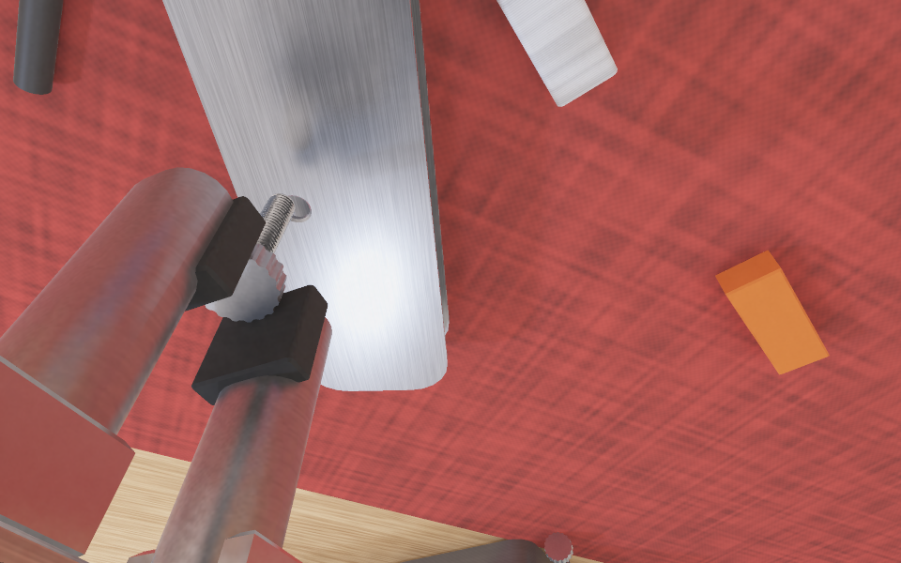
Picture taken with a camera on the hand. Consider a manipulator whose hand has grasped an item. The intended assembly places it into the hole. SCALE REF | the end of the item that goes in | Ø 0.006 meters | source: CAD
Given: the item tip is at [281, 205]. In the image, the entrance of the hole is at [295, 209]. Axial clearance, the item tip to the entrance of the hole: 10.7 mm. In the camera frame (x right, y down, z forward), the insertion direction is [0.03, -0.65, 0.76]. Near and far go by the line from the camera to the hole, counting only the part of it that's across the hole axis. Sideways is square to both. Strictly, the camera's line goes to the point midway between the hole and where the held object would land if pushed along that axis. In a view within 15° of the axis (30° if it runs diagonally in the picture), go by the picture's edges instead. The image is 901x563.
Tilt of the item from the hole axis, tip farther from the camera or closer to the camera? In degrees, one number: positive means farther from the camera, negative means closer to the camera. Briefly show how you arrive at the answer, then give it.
If it were straight, the item would be seen about 37° from end-on
It's seen about 32° from end-on
Its back end leans 37 - 32 = 5° closer to the camera, so its tip points farther from the camera
Final answer: 5
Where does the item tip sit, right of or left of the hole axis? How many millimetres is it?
Left, 3.0 mm
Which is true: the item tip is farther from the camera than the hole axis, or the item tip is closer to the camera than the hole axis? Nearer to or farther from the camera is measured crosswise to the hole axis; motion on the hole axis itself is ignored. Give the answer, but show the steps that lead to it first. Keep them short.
Tip at [281, 205], hole at [295, 209]
Gap along the axis ≈ 10.7 mm
Pushed straight in, it lands at [294, 180]
Its miss has a component of 25.8 px closer to the camera
Scale that way ≈ 3.47 px/mm
Offset = 25.8 / 3.47 = 7.4 mm
Final answer: Closer
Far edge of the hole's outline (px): [290, 218]
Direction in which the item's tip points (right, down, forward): [-0.01, -0.59, 0.81]
